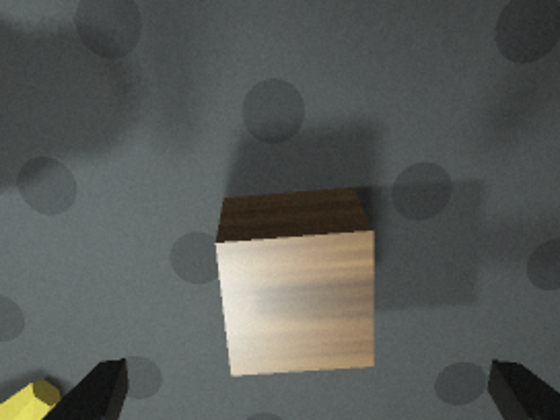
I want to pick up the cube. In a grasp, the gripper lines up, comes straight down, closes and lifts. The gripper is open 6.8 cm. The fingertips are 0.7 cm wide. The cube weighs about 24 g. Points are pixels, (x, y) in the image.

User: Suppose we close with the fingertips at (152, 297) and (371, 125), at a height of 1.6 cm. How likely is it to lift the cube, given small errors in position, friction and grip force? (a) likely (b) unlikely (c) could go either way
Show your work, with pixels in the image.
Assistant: Way in: clear.
The fingers overlap it by 1.8 cm from their tips.
They meet a corner or a slope.
That's too steep for friction to hold.
Answer: b
